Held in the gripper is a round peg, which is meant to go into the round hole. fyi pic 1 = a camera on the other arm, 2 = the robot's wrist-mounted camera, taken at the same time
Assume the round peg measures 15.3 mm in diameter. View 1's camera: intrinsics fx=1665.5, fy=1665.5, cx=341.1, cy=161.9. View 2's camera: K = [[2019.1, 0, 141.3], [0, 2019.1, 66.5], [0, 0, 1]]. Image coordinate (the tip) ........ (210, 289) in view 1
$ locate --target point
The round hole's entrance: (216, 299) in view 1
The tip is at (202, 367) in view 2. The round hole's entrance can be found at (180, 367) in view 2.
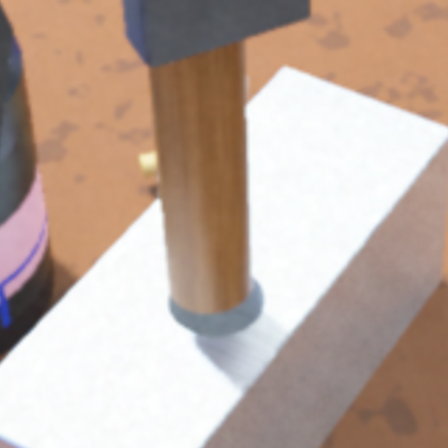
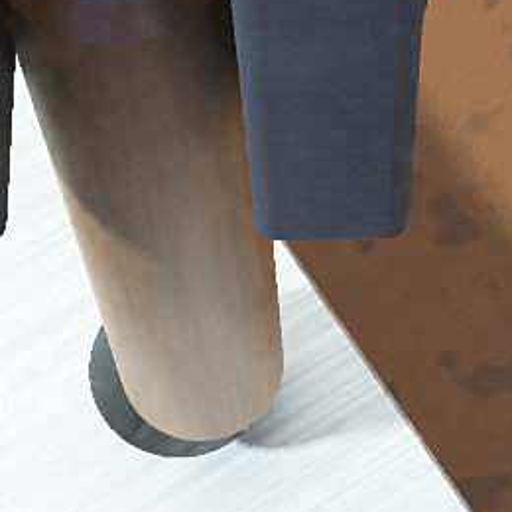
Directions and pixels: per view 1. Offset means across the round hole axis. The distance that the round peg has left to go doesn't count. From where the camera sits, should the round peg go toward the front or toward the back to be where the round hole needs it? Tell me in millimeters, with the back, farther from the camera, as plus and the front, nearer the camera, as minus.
+3 mm
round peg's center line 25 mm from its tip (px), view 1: (204, 185)
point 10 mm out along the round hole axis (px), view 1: (214, 260)
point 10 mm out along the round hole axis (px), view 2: (172, 333)
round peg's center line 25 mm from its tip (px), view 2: (183, 271)
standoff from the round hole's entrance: 6 mm
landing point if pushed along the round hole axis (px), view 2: (206, 387)
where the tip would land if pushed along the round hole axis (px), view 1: (212, 313)

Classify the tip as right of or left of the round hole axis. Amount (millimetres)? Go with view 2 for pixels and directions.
2 mm right

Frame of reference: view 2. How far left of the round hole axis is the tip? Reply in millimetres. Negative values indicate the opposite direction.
-2

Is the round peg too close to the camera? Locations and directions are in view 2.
Yes.

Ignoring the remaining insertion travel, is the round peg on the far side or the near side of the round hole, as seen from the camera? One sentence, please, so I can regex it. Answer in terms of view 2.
It is on the near side.

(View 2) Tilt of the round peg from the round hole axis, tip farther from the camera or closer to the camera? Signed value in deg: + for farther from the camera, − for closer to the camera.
0
